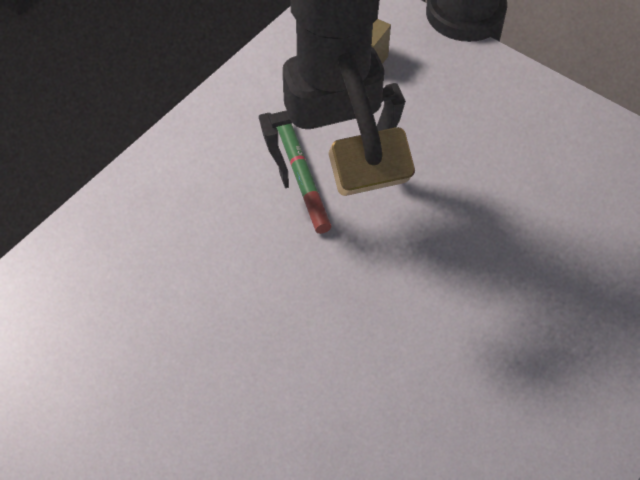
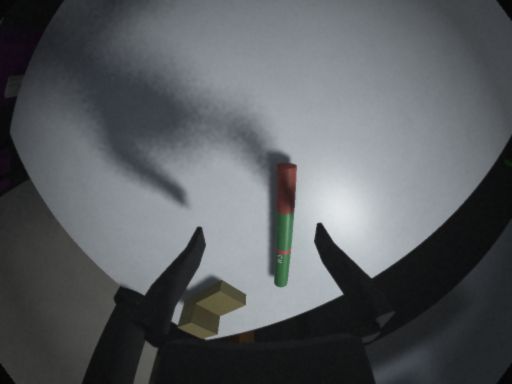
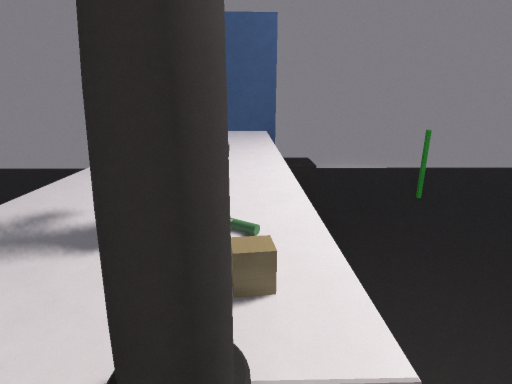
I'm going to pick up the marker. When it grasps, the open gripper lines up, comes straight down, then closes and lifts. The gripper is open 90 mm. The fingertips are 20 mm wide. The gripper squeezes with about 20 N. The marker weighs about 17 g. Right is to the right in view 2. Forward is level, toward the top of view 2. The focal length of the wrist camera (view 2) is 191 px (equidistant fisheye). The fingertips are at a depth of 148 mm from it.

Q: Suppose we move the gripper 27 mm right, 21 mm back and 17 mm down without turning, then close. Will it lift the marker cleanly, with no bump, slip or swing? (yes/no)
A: no
